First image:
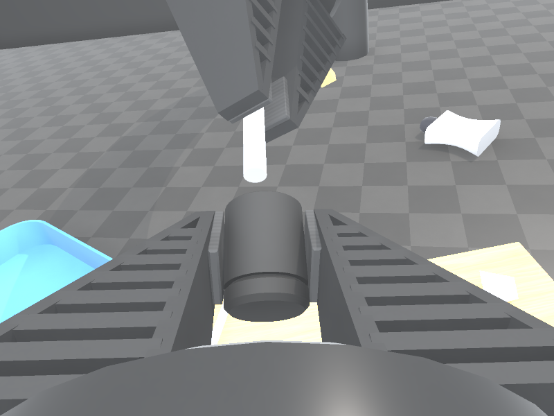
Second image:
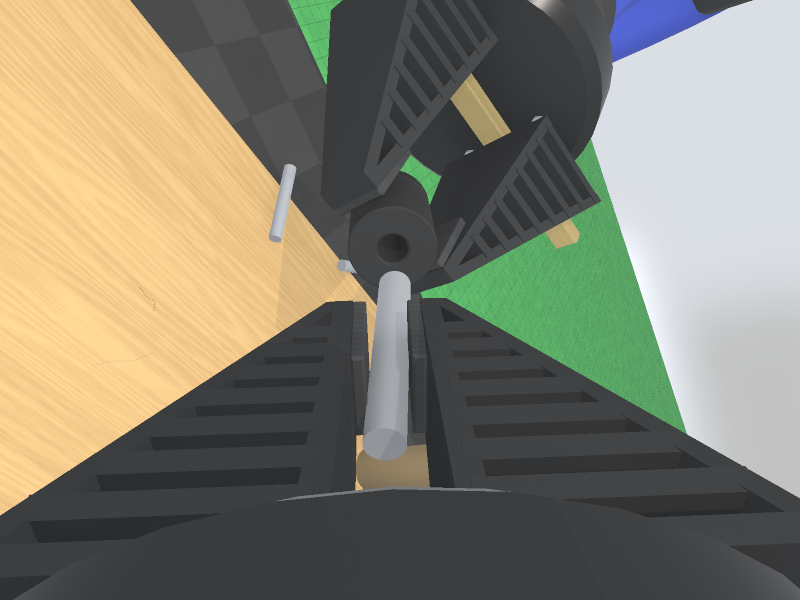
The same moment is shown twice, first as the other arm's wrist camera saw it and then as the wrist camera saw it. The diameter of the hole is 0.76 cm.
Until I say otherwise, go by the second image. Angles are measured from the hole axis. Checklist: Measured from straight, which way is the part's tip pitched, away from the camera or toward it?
The tip is pitched 3° toward the camera.
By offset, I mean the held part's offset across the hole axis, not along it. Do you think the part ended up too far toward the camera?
No
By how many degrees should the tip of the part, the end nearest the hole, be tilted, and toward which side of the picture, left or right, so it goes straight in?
4° to the left
